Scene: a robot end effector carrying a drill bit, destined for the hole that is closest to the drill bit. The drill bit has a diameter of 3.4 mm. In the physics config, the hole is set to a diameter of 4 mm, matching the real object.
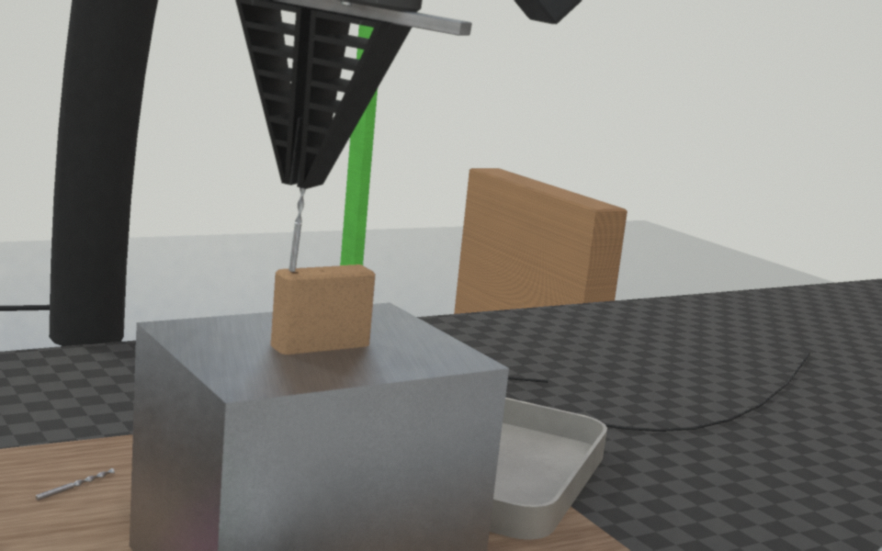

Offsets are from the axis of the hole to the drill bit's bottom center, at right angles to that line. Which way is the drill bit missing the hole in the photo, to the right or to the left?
It's missing it to the left.

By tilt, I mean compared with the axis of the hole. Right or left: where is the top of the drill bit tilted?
right

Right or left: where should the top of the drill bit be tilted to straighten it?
left

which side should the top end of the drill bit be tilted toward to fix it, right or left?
left
